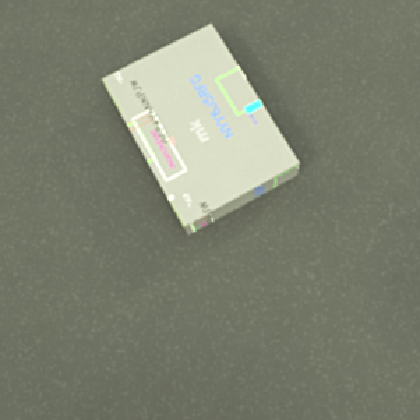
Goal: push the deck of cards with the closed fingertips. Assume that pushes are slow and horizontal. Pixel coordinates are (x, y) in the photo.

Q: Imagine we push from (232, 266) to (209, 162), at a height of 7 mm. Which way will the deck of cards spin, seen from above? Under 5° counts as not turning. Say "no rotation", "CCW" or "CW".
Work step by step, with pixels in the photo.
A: In the photo, it goes mostly up.
The center of mass is at (200, 127).
The push's line passes through the center of mass.
Pushing up, through the center of mass, slides it with almost no turn.
Answer: no rotation
